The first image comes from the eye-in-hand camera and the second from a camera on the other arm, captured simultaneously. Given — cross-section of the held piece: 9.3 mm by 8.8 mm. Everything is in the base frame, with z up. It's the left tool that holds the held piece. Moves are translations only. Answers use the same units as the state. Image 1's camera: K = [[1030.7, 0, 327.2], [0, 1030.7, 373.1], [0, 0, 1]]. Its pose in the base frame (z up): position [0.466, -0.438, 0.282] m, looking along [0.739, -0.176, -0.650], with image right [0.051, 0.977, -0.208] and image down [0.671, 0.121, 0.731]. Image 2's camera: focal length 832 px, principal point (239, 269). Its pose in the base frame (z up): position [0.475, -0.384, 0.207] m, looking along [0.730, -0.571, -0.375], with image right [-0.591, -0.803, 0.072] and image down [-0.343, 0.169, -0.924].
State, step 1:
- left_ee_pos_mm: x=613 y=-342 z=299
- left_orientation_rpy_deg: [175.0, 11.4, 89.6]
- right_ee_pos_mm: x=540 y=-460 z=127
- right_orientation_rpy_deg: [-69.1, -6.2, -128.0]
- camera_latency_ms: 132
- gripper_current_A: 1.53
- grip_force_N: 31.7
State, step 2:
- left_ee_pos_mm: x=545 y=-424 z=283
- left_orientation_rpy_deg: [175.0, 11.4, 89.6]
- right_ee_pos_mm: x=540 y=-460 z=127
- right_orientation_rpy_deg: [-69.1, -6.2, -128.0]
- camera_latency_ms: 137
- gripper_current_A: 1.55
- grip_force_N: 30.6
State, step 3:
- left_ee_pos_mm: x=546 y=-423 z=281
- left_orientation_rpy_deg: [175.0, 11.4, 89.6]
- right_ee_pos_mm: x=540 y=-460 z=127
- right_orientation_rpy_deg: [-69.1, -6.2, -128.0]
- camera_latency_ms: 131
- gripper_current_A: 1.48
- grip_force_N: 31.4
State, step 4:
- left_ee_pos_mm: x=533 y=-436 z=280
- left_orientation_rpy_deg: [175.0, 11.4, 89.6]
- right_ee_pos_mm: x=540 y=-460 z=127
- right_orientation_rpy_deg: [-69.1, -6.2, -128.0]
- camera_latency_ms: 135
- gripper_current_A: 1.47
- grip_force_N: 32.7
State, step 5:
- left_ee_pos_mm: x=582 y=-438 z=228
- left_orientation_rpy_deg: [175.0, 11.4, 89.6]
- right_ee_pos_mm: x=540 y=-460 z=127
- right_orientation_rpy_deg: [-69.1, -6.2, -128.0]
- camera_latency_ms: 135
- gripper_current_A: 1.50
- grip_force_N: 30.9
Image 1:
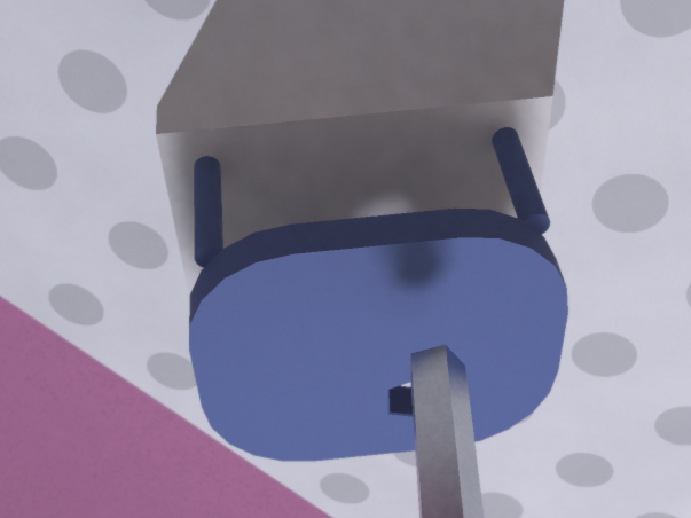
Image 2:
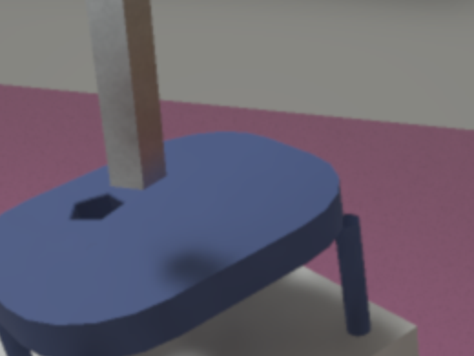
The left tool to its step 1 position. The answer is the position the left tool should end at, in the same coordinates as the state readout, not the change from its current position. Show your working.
Now at x=582 y=-438 z=228
Move by x=31 y=96 z=71
x: 582 + 31 = 613
y: -438 + 96 = -342
z: 228 + 71 = 299
Answer: x=613 y=-342 z=299
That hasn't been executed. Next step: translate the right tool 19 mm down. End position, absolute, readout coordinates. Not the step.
x=540 y=-460 z=108
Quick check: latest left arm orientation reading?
[175.0, 11.4, 89.6]
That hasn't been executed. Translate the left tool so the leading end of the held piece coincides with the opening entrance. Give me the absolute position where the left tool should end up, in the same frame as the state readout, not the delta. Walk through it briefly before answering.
Now at x=582 y=-438 z=228
Move by x=24 y=-5 z=-13
x: 582 + 24 = 606
y: -438 - 5 = -443
z: 228 - 13 = 215
Answer: x=606 y=-443 z=215
